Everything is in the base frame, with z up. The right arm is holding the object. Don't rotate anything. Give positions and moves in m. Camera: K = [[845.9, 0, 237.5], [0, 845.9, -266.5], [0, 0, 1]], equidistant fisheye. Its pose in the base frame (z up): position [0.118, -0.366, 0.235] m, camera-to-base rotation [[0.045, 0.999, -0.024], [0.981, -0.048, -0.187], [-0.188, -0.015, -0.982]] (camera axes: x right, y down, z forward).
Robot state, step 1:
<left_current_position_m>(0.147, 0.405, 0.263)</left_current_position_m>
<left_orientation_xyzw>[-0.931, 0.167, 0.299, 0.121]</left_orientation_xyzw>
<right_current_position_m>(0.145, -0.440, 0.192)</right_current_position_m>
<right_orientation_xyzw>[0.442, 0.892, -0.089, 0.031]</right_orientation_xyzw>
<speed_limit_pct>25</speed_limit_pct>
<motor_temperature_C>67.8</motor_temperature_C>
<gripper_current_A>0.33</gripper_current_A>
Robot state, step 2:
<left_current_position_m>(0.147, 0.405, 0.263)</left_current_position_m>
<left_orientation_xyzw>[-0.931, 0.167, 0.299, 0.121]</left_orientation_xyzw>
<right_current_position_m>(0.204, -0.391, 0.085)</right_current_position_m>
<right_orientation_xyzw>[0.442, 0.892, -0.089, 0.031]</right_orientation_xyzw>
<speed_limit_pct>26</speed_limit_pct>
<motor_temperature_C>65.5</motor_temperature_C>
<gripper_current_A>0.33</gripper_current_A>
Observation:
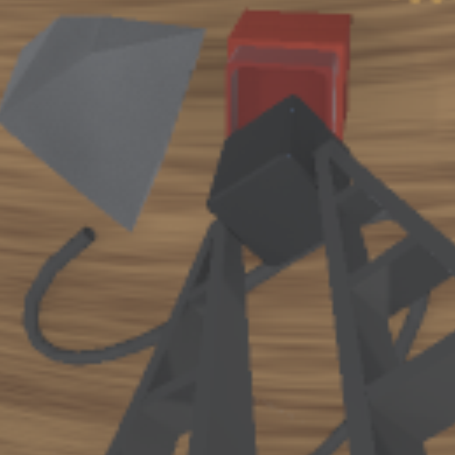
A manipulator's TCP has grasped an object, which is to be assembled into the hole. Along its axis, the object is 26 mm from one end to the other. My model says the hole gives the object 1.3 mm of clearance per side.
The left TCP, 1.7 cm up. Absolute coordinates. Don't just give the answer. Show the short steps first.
Now at (0.147, 0.405, 0.263)
Move by (0.000, 0.000, 0.017)
x: 0.147 + 0.000 = 0.147
y: 0.405 + 0.000 = 0.405
z: 0.263 + 0.017 = 0.280
Answer: (0.147, 0.405, 0.280)
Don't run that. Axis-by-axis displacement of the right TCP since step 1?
(0.059, 0.049, -0.107)
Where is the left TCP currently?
(0.147, 0.405, 0.263)
